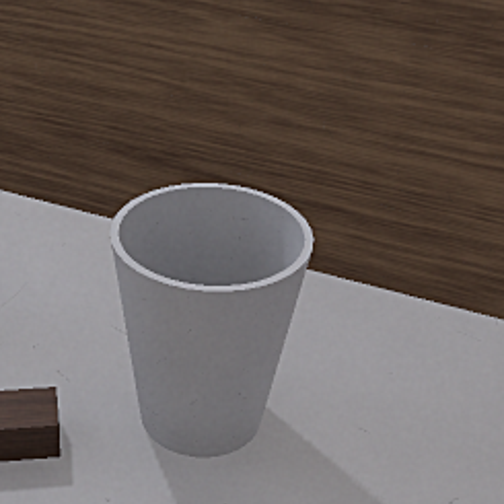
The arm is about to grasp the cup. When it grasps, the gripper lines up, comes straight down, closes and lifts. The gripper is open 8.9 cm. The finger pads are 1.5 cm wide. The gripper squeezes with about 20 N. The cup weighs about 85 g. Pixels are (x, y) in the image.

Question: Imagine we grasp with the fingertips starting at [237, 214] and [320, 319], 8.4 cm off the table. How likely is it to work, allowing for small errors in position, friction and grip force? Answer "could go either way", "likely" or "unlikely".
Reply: could go either way
